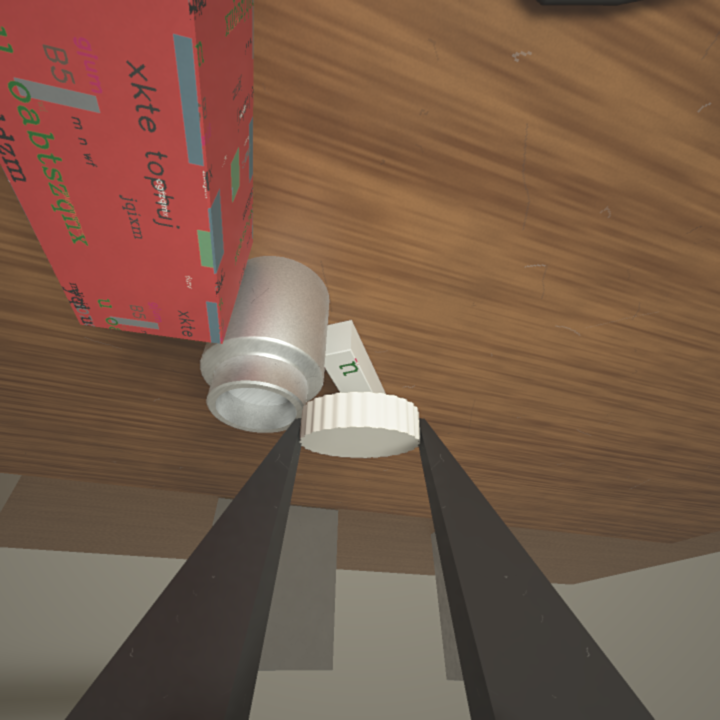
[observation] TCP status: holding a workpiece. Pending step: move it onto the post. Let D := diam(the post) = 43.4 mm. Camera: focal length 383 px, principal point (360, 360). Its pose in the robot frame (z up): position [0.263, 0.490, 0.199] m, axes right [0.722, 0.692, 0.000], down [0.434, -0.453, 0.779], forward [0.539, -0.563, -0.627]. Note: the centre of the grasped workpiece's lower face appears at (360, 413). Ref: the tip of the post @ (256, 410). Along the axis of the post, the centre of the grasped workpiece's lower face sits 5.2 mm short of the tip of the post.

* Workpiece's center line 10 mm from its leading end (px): (359, 436)
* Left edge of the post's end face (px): (208, 406)
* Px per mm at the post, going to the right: 2.3
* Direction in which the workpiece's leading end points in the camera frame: [0.01, -0.89, 0.45]
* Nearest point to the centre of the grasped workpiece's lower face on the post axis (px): (254, 420)
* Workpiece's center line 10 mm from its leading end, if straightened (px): (360, 434)
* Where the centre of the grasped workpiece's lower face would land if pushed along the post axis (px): (360, 403)
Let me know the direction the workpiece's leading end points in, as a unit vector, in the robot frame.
[-0.14, 0.15, -0.98]
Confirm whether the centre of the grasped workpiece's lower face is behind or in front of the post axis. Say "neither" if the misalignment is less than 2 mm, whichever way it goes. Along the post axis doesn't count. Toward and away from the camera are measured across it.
In front
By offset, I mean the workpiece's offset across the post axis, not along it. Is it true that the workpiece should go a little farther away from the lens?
Yes
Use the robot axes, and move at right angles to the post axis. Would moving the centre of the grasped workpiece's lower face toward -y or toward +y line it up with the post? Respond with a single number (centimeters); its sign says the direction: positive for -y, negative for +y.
3.64
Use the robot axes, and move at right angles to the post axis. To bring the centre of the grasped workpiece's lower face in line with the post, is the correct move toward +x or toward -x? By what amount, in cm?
-x, 2.93 cm
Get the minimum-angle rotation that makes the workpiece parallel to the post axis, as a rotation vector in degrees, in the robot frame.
[-9, -8, 0]
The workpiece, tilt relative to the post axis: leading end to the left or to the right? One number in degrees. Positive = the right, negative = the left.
-1
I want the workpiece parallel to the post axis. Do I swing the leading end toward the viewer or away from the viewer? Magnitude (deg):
Away, 12 deg
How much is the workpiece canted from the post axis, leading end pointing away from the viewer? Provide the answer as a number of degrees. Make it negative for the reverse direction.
-12
